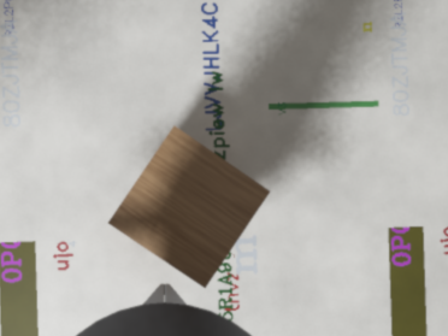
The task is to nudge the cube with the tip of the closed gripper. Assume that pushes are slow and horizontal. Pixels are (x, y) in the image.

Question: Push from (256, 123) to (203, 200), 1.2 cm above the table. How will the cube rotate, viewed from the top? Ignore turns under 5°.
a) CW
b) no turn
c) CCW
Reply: a
